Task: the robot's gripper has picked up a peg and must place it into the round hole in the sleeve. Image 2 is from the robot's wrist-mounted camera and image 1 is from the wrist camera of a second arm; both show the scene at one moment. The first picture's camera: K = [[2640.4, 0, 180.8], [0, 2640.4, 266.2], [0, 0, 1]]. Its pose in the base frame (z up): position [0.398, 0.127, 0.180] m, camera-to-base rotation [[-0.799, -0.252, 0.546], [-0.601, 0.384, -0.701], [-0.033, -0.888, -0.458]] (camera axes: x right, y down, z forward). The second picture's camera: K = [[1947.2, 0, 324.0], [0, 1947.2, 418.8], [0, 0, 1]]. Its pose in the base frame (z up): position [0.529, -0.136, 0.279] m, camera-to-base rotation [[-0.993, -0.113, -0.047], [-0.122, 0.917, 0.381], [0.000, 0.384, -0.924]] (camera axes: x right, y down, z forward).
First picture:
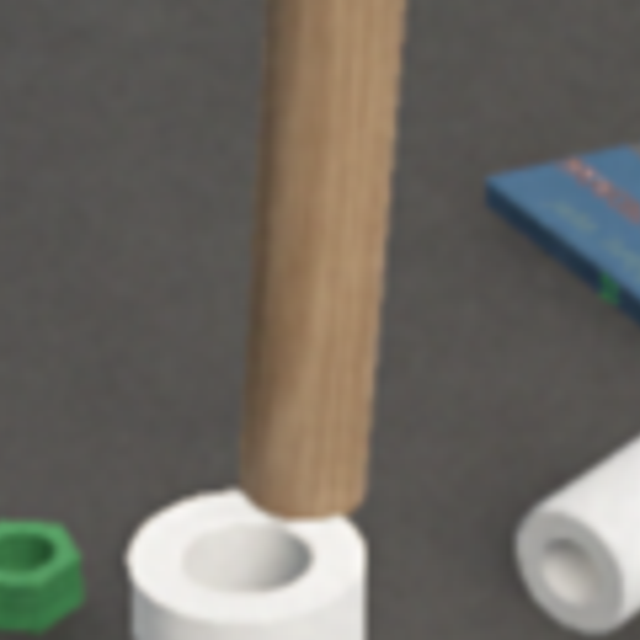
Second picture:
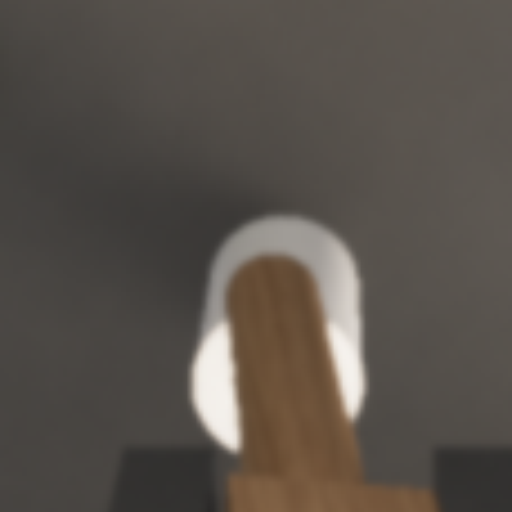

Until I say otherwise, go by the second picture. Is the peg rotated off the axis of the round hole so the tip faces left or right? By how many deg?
Left, 5 degrees
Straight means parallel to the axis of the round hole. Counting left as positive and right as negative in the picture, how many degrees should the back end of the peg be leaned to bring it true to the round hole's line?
5°
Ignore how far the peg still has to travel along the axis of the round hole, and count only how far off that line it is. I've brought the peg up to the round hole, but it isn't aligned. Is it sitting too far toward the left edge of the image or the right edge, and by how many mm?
The left edge, 1 mm
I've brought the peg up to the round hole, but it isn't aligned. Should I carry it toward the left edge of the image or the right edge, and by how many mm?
The right edge, 1 mm
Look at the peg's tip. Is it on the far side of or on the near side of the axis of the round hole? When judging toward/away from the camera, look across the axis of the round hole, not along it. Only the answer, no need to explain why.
Near side
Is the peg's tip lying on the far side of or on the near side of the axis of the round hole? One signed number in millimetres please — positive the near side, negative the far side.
12
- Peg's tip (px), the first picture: (301, 486)
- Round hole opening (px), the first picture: (246, 555)
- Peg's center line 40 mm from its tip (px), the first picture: (326, 123)
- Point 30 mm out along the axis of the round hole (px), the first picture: (239, 274)
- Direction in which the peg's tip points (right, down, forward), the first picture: [-0.03, 0.87, 0.50]
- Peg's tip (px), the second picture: (272, 298)
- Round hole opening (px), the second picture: (277, 384)
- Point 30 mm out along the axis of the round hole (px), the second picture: (272, 478)
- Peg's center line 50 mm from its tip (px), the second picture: (298, 455)
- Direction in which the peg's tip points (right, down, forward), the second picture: [-0.08, -0.39, 0.92]
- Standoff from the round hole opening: 1 mm
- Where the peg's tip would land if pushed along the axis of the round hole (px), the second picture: (272, 297)
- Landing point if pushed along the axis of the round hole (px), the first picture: (301, 492)
